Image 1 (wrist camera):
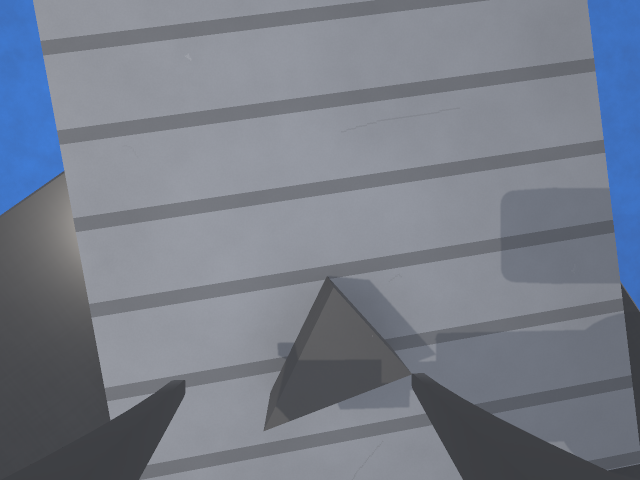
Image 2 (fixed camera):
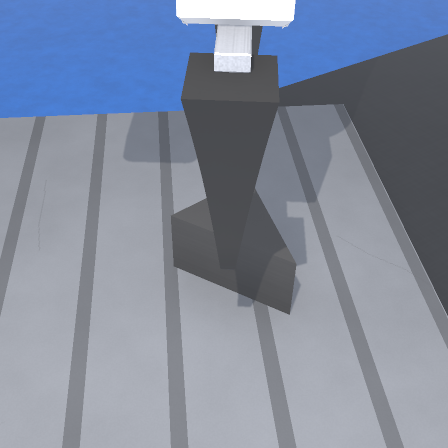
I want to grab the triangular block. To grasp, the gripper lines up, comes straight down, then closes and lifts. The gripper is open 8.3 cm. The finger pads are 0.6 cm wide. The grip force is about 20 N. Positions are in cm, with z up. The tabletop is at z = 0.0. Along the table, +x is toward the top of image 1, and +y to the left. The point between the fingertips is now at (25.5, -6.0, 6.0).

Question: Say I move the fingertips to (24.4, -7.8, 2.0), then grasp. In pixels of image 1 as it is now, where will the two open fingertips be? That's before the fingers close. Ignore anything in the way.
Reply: (251, 369) and (421, 365)

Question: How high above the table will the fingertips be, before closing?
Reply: 2.0 cm

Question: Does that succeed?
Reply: Yes.
